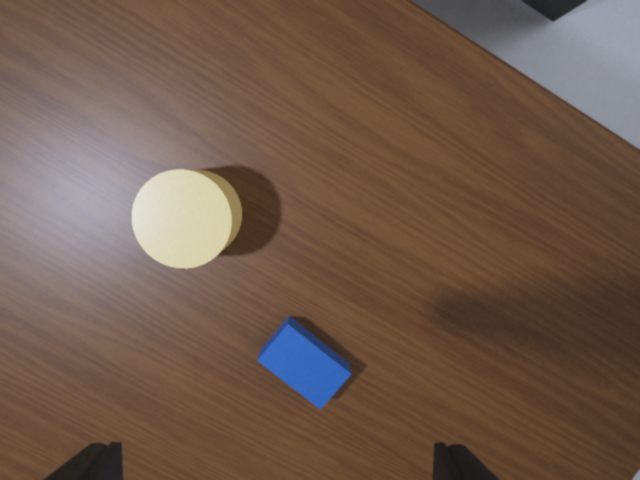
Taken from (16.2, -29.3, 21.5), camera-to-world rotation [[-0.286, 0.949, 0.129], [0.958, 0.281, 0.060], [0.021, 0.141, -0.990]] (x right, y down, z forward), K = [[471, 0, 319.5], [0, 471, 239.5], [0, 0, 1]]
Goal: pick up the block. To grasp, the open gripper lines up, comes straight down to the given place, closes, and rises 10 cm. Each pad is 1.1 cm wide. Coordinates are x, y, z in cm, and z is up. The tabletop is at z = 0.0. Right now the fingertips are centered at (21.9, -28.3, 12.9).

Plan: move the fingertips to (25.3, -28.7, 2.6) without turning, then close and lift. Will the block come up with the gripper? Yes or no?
No

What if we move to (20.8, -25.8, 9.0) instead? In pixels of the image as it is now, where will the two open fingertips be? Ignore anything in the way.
(275, 369) and (493, 371)

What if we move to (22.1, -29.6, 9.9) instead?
(116, 390) and (351, 391)

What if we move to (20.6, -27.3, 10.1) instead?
(215, 362) and (455, 363)

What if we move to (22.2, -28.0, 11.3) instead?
(158, 440) and (421, 440)
